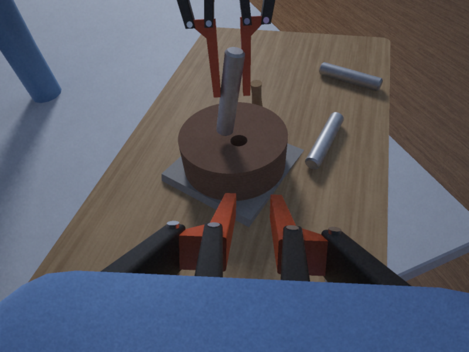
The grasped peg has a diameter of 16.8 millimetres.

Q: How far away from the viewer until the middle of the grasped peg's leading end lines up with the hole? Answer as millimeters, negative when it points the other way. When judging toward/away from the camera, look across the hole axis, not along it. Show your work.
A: Leading end at [224, 131], hole at [238, 140]
Gap along the axis ≈ 9.5 mm
Pushed straight in, it lands at [225, 139]
Its miss has a component of 2.2 px away from the viewer
Scale that way ≈ 0.65 px/mm
Offset = 2.2 / 0.65 = 3.4 mm
Answer: -3.4
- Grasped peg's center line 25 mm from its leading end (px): [227, 110]
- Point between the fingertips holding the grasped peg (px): [231, 94]
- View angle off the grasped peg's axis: 52 degrees
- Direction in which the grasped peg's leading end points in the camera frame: [-0.13, 0.69, 0.71]
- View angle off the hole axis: 49 degrees
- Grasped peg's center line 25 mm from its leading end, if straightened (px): [222, 110]
